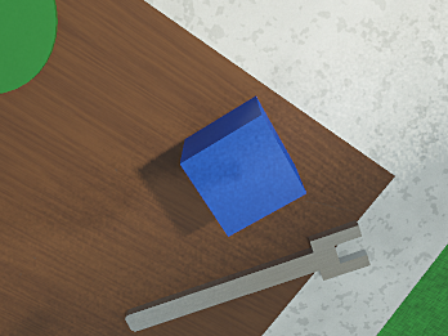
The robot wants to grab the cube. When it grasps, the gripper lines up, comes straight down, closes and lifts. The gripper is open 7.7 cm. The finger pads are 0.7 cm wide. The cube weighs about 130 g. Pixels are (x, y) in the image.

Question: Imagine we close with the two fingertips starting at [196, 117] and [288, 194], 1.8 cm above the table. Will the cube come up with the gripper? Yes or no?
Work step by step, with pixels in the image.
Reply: Way in: clear.
The fingers overlap it by 3.5 cm from their tips.
Width at the pads: 5.7 cm
Once gripped, the pads press on it about 20° from head-on.
Weight: about 130 g
Center of mass: [242, 164], 0.3 cm horizontally from the middle of where it's gripped
The pads can hold that.
Answer: Yes
